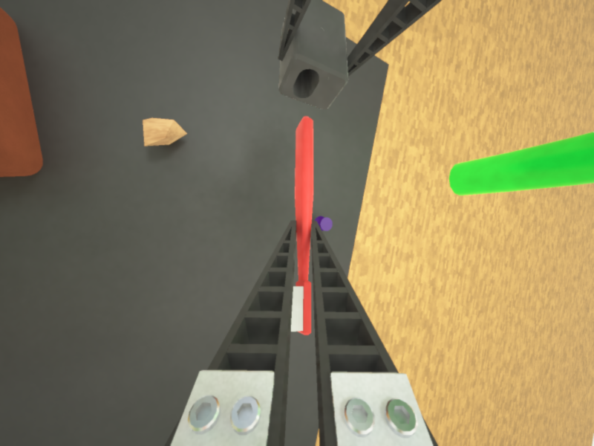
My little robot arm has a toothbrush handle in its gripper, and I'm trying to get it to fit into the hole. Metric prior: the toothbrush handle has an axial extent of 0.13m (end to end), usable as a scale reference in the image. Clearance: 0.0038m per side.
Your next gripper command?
It's lined up and straight, so slide it straight in.
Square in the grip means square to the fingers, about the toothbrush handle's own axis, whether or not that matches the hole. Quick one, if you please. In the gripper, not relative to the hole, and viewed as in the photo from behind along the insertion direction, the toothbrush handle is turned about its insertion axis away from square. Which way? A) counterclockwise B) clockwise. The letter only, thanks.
B
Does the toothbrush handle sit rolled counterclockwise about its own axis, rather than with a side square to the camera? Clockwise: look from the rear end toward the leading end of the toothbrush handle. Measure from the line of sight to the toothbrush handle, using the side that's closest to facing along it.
no
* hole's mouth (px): x=305, y=84
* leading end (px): x=304, y=121
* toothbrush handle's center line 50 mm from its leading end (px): x=303, y=189
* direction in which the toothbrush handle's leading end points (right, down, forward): [0.01, -0.96, 0.27]
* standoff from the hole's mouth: 28.7 mm
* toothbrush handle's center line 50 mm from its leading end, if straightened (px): x=303, y=189
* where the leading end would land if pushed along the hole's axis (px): x=304, y=87
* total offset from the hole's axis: 2.3 mm
